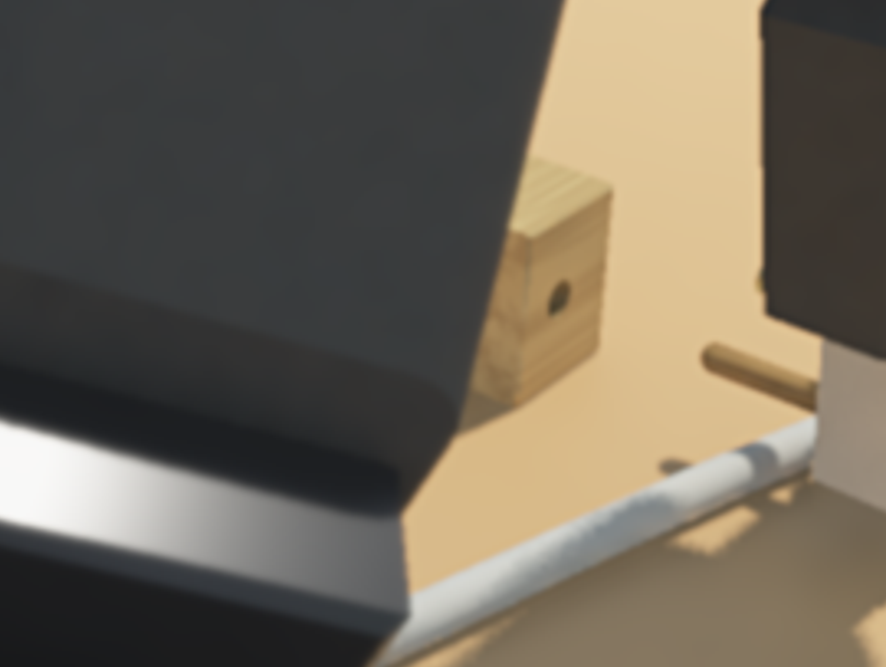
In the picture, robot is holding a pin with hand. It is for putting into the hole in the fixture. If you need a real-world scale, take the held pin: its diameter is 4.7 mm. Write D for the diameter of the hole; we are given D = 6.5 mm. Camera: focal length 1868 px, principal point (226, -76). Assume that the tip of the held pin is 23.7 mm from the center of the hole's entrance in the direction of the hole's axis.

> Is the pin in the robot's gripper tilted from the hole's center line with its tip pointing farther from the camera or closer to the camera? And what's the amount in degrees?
closer, 2 deg
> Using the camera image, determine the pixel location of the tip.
(701, 353)
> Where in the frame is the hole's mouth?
(559, 298)
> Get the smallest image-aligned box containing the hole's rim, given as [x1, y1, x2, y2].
[547, 278, 570, 319]
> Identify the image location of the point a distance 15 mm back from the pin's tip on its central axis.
(799, 391)
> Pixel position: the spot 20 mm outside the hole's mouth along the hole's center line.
(675, 346)
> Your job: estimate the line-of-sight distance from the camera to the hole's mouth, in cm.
29.7 cm
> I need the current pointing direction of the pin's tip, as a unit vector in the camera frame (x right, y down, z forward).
[-0.77, -0.22, 0.60]
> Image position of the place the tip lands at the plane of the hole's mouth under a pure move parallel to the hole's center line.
(562, 296)
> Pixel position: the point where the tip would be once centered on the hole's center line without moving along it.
(698, 355)
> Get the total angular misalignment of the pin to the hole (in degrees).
3 deg
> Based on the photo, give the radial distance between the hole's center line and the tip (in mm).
0.9 mm
